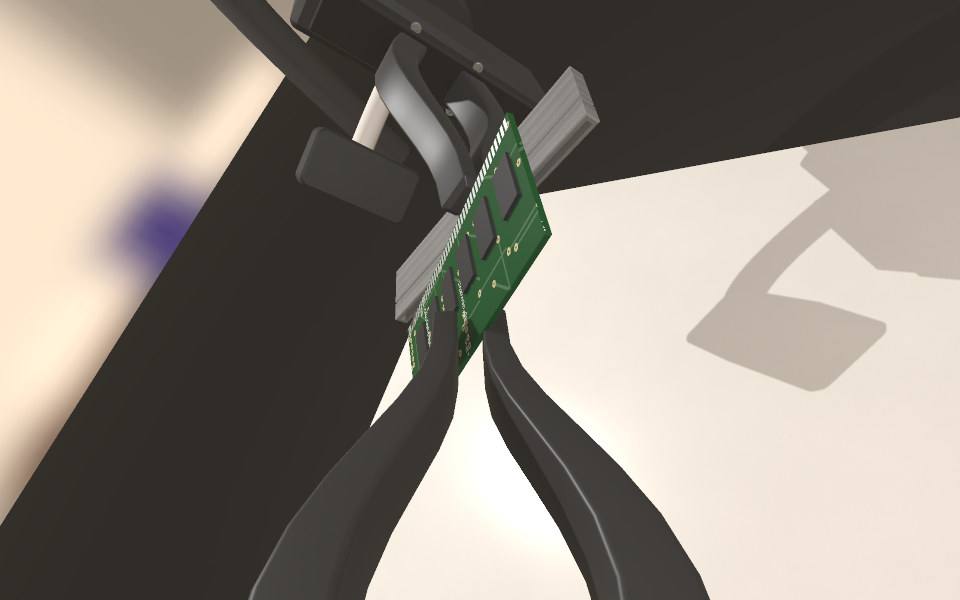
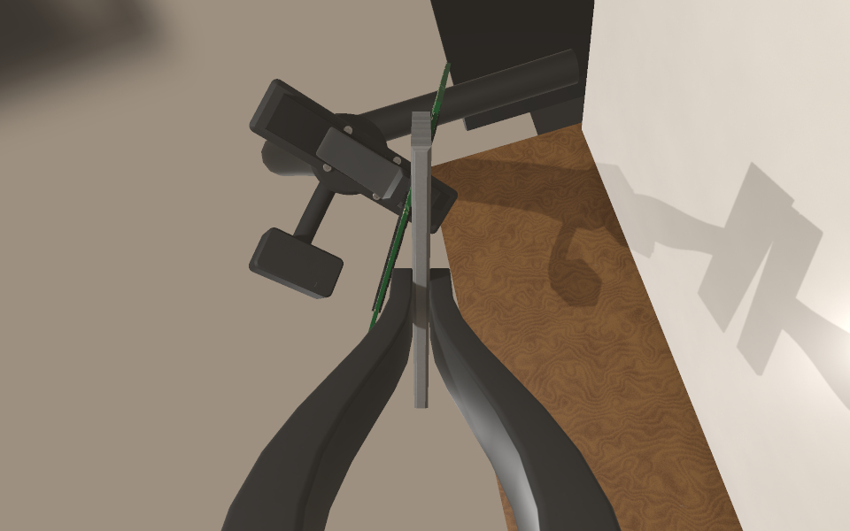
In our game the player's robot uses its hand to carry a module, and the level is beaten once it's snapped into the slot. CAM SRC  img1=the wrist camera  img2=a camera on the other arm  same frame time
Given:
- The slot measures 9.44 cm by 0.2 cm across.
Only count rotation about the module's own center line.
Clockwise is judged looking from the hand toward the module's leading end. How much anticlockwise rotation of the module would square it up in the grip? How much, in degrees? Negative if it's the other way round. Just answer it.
20.5
